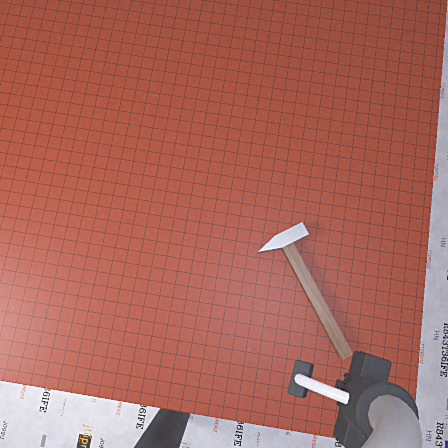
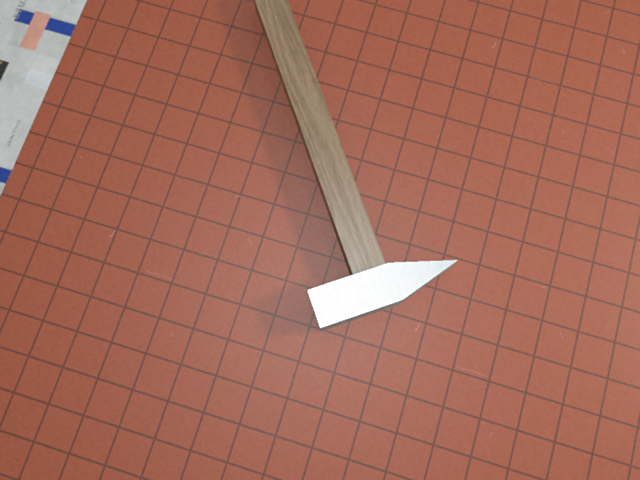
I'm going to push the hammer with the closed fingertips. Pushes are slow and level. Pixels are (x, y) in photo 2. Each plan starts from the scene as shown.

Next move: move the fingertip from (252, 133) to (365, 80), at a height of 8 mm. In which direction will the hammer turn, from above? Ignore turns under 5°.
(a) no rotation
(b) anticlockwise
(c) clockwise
c

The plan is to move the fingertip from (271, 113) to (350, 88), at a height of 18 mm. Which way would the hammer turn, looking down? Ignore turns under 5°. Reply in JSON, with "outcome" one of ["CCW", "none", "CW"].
{"outcome": "CW"}

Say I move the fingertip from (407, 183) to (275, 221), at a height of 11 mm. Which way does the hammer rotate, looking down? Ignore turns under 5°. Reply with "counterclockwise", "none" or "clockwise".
counterclockwise
